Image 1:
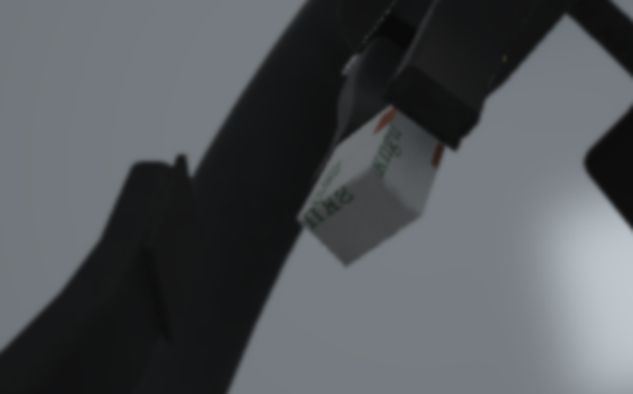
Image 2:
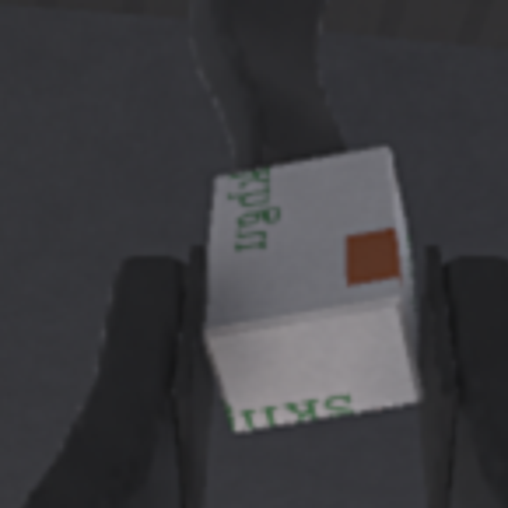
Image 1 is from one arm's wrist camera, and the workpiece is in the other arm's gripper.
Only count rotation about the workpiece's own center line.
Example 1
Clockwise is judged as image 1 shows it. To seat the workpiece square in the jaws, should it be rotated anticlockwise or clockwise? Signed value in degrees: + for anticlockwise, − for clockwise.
12
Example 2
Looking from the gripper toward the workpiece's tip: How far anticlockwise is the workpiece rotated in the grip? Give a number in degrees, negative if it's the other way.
12
